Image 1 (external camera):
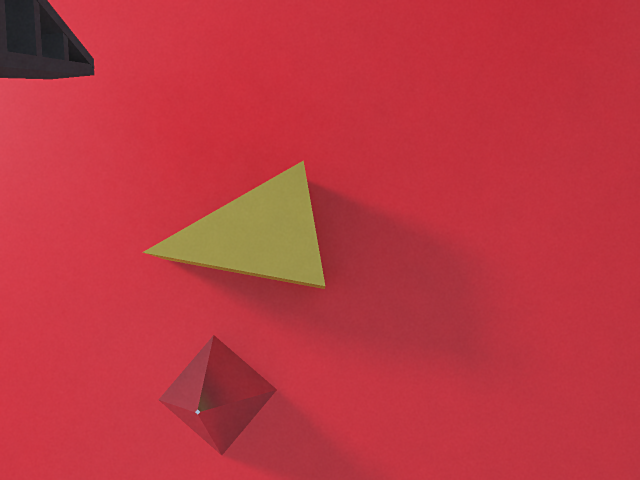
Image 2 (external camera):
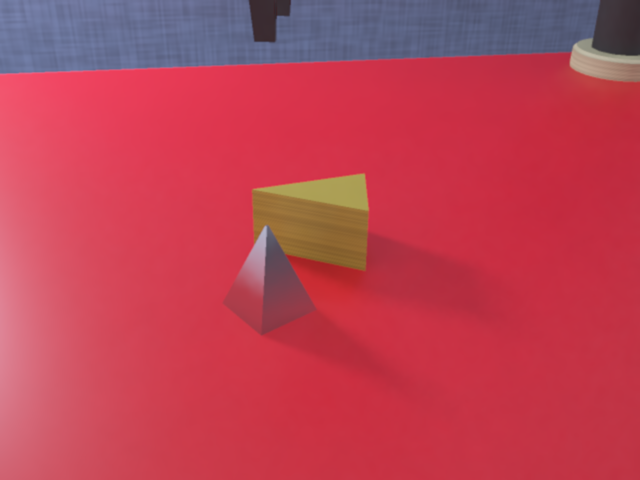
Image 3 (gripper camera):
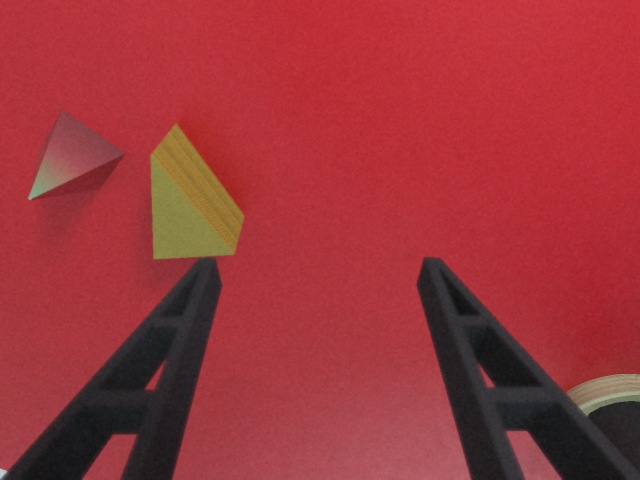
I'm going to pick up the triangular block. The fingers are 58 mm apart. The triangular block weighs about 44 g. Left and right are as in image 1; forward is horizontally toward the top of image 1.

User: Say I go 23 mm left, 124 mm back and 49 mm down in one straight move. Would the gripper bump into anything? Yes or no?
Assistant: No
